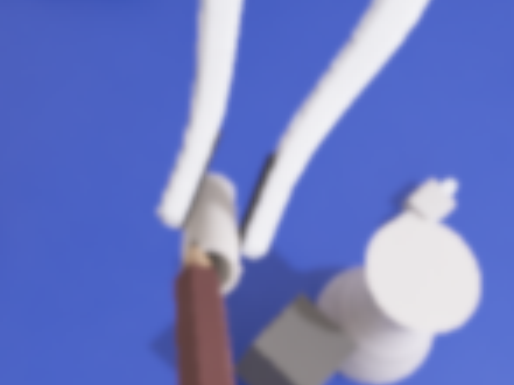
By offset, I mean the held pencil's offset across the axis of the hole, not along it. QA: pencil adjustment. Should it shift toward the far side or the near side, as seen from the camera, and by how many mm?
Far side, 11.5 mm
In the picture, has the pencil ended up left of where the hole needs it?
Yes
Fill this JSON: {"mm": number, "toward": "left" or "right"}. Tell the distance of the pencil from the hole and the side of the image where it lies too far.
{"mm": 3.3, "toward": "left"}
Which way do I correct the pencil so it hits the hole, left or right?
right
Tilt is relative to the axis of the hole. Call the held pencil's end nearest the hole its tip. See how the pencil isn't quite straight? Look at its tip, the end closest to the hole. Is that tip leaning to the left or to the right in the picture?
Left
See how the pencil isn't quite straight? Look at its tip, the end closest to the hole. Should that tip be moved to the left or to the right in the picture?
Right
